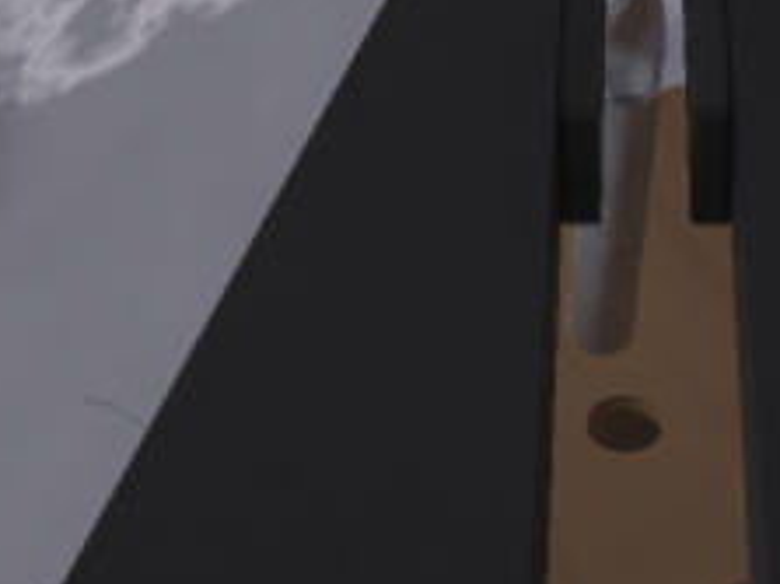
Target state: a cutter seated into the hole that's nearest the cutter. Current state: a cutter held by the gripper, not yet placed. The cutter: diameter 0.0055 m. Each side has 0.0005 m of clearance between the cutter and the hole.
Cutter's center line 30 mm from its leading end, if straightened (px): (593, 20)
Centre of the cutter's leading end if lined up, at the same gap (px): (623, 340)
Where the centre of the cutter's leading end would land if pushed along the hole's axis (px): (601, 414)
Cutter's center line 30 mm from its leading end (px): (626, 63)

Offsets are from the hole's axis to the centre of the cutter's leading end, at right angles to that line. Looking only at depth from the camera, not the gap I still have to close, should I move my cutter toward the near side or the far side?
Toward the near side.

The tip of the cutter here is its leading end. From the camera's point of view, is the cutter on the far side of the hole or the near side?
The far side

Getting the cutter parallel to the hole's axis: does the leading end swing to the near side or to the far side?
Near side

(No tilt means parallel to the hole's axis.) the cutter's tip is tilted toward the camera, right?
no
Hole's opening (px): (624, 423)

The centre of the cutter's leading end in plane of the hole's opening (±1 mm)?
No

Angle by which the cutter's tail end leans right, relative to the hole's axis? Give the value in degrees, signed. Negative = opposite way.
4

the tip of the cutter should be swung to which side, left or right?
right
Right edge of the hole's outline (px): (663, 422)
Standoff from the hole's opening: 9 mm
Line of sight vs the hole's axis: 45°
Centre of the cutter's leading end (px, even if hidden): (600, 331)
